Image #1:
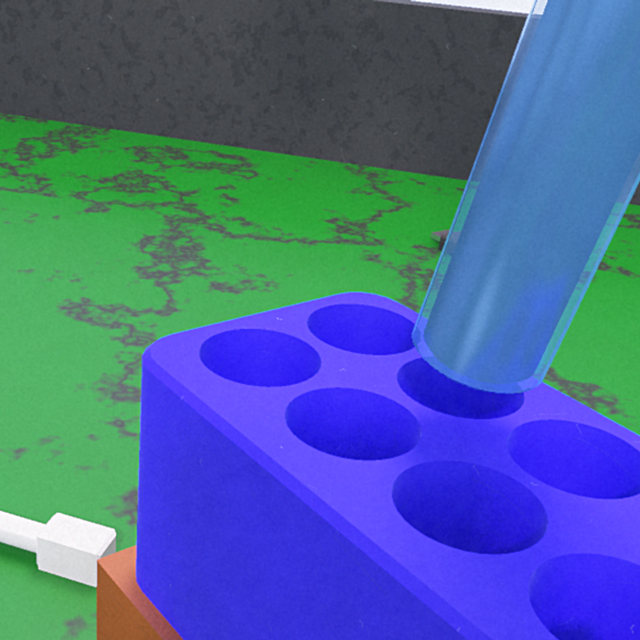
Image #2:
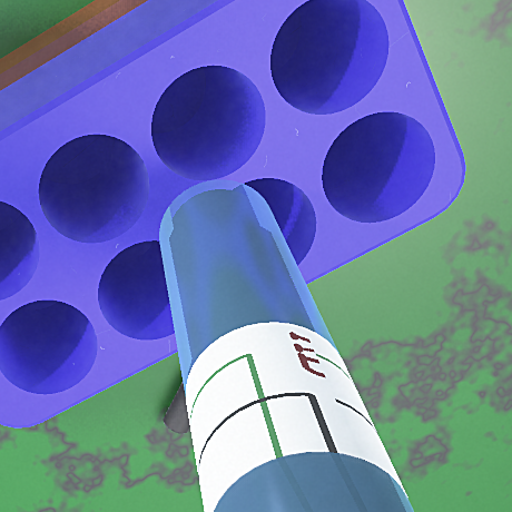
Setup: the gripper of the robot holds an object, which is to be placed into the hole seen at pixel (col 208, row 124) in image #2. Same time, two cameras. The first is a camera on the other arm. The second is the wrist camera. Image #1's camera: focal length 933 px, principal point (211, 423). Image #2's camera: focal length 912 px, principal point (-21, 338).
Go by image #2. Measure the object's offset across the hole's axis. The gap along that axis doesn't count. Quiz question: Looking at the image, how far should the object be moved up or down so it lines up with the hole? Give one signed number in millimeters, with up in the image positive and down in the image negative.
+21 mm
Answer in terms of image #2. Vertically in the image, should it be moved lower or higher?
Higher
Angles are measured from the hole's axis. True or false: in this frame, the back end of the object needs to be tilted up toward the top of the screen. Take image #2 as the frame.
True
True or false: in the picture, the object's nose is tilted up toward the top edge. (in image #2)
True
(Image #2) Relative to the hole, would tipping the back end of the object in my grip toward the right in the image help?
Yes
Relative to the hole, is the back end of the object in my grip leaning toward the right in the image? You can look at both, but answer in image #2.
No
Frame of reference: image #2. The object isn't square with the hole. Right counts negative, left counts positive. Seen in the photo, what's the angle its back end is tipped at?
6.0°
